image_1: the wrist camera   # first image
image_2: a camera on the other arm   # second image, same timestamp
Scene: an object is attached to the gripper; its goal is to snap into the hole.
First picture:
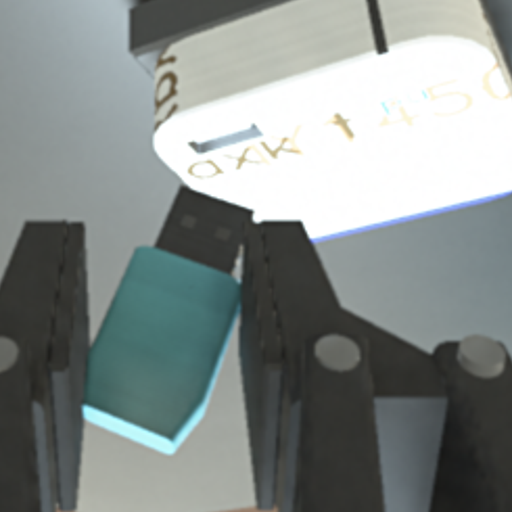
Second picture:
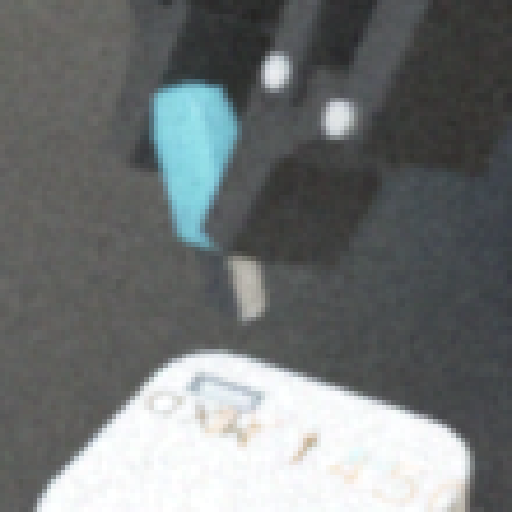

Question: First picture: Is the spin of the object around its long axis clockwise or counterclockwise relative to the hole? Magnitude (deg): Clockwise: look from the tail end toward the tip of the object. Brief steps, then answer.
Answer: Across its tip, its midline runs from (180, 190) to (256, 216)
Matched to the hole, that would run from (184, 201) to (252, 204)
So it's rolled about 29° clockwise
Final answer: clockwise, 29°
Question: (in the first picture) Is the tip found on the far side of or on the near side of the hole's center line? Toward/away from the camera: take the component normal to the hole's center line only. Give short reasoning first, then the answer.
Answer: The first picture: tip at (217, 202), hole at (225, 139)
The second picture: tip at (237, 309), hole at (224, 392)
Let g be the gap along the axis, d the offset away from the first picture's camera, and s the offset to the right in the first picture
s ≈ -1.7 mm
In the first picture it looks 9.5 mm out along the axis: 0.84 g + 0.54 d = 9.5
In the second picture it looks 13.2 mm out along the axis: 0.77 g - 0.36 d - 0.52 s = 13.2
Solving: g = 14.0 mm, d = -4.2 mm
Final answer: near side
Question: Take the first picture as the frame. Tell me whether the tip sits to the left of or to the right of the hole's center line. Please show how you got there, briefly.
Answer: Tip at (217, 202), hole at (225, 139)
Gap along the axis ≈ 14.0 mm
Pushed straight in, it lands at (213, 125)
Its miss has a component of 10.8 px left
Scale that way ≈ 6.21 px/mm
Offset = 10.8 / 6.21 = 1.7 mm
Final answer: left
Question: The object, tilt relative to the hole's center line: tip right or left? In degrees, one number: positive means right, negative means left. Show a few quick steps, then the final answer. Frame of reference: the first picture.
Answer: Tip at (217, 202)
30 mm back along its center line: (142, 391)
If it were straight, that would be at (228, 408)
The difference has a component of 85.4 px left
At about 7.68 px/mm, that's 85.4 / 7.68 = 11.1 mm
Its tail end leans asin(11.1 / 30) = 22° that way, so its tip points right
Final answer: 22
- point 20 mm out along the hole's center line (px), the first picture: (232, 251)
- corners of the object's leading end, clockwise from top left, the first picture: (180, 182), (257, 208), (254, 223), (180, 197)
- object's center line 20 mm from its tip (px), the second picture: (210, 188)
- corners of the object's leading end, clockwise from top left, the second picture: (207, 307), (231, 298), (267, 310), (243, 319)
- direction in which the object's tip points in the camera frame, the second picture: [0.18, 0.91, 0.38]
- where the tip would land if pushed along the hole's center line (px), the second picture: (239, 376)
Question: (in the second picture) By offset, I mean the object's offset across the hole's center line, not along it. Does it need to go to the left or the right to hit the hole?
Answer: left
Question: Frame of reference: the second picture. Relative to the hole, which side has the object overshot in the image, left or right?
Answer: Right
